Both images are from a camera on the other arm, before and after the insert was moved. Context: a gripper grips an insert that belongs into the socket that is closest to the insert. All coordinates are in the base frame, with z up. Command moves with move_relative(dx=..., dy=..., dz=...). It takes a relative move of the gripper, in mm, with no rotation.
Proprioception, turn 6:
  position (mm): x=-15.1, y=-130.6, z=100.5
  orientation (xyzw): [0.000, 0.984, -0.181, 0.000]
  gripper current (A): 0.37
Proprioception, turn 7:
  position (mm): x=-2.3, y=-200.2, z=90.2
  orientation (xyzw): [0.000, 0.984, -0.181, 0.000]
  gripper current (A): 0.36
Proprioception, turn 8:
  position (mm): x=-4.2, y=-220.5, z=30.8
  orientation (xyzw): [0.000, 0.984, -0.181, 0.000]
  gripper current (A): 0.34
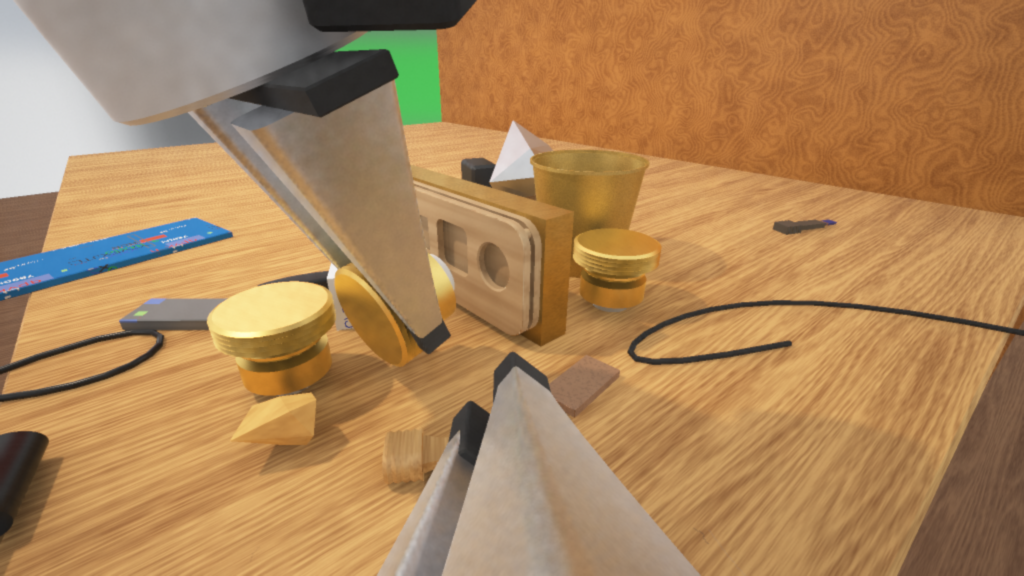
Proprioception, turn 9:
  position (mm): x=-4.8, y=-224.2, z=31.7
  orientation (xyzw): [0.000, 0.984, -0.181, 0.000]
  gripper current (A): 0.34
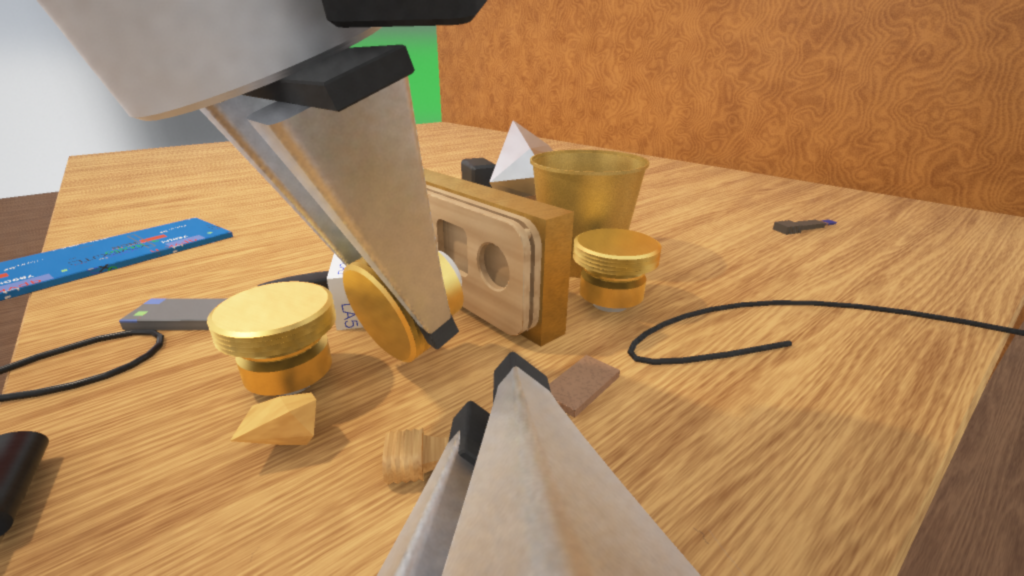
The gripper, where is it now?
x=-4.8, y=-224.2, z=31.7

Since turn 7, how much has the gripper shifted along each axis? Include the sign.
x=-2.5, y=-24.0, z=-58.5

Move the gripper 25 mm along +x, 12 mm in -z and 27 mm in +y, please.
move_relative(dx=25.0, dy=27.0, dz=-12.0)

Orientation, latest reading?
[0.000, 0.984, -0.181, 0.000]
